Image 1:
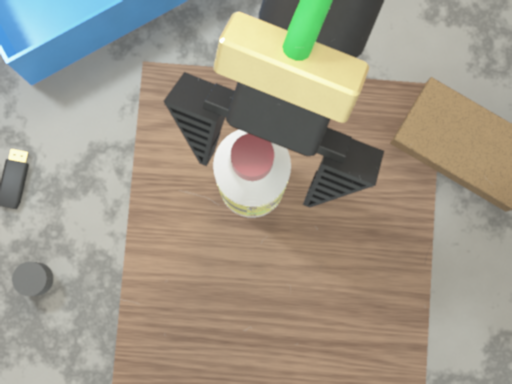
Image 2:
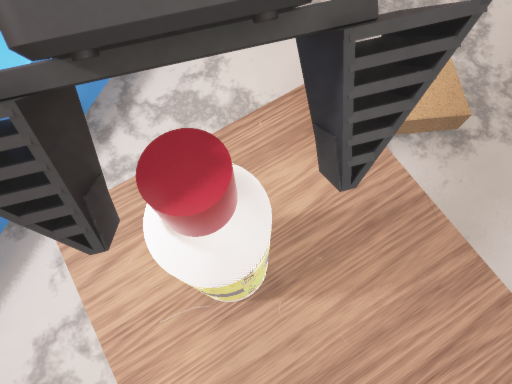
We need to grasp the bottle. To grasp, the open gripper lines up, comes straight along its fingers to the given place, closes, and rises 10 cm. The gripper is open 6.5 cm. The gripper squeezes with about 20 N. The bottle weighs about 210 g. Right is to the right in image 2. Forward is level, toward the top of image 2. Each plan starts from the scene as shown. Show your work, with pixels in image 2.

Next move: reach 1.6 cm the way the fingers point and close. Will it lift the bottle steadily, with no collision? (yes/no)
Open fingertips: (133, 278) and (333, 225)
Their height above the table: 14.3 cm
Way in: clear.
The fingers overlap it by 3.4 cm from their tips.
Width at the pads: 2.6 cm
Once gripped, the pads press on it head-on.
Weight: about 210 g
Center of mass: (219, 241)
The pads can hold that.
Answer: yes

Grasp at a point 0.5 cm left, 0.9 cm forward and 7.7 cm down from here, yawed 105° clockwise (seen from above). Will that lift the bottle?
Open fingertips: (228, 305) and (232, 179)
Their height above the table: 7.8 cm
Way in: clear.
The fingers overlap it by 3.6 cm from their tips.
Width at the pads: 5.2 cm
Once gripped, the pads press on it about 5° from head-on.
Weight: about 210 g
Center of mass: (219, 241)
The pads can hold that.
Answer: Yes

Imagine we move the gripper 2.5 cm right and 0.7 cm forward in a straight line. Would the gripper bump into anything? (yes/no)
Path of the gripper's tip: (224, 207) to (306, 184)
Height above the table: 15.4 cm to 15.4 cm
After 1.0 cm, a finger hits the bottle at (145, 193).
Answer: yes

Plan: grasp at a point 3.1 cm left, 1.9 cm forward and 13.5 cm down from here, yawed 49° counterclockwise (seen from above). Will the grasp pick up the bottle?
Open fingertips: (174, 288) and (221, 202)
Their height above the table: 1.9 cm
Way in: clear.
The fingers overlap it by 1.6 cm from their tips.
They meet a corner or a slope.
That's too steep for friction to hold.
Answer: No.

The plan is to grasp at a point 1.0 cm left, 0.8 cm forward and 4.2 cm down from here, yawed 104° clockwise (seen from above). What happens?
Open fingertips: (212, 151) and (207, 303)
Their height above the table: 11.3 cm
Way in: clear.
The fingers overlap it by 2.6 cm from their tips.
Width at the pads: 5.2 cm
Once gripped, the pads press on it head-on.
Weight: about 210 g
Center of mass: (219, 241)
The pads can hold that.
Answer: It's held firmly, and lifts cleanly.
